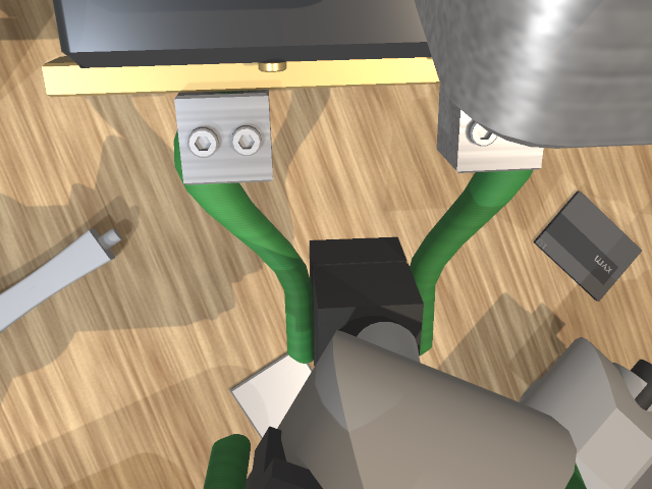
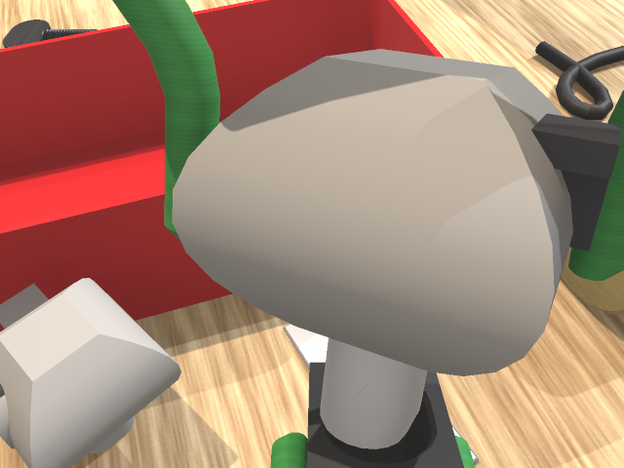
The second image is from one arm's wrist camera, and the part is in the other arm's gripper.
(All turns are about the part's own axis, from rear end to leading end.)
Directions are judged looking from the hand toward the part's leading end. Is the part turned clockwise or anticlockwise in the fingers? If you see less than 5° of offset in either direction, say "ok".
Clockwise
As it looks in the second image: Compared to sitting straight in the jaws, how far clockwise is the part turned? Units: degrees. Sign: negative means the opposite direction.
26
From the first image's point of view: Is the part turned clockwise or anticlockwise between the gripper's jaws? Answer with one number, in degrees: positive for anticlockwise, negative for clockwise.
-26
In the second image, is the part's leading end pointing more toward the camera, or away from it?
Away
